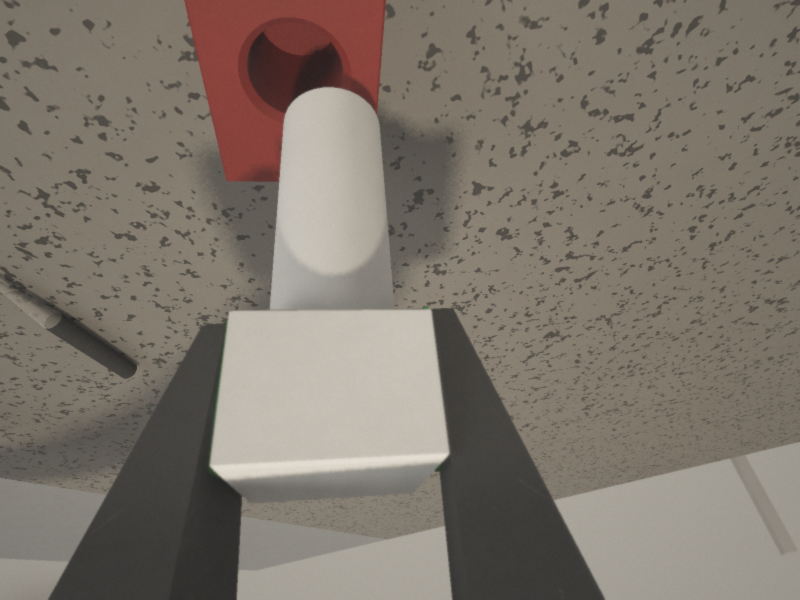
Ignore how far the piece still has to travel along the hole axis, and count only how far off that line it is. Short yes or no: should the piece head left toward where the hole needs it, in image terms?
Yes
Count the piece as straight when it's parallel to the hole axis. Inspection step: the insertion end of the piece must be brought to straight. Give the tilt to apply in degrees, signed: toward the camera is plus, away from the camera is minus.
-5.8°
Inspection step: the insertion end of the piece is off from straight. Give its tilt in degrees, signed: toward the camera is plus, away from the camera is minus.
5.8°
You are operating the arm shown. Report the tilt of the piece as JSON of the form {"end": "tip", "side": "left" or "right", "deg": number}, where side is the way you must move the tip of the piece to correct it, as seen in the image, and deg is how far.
{"end": "tip", "side": "left", "deg": 1.5}
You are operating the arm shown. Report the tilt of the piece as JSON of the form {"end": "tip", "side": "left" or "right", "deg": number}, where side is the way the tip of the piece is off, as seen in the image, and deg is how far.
{"end": "tip", "side": "right", "deg": 1.5}
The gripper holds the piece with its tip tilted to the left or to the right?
The tip is tilted to the right.
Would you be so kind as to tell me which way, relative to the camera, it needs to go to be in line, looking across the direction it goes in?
Toward the camera
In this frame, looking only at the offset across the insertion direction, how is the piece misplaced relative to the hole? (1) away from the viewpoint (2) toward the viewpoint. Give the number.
1
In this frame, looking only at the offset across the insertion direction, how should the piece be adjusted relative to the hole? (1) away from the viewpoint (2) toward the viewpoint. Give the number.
2
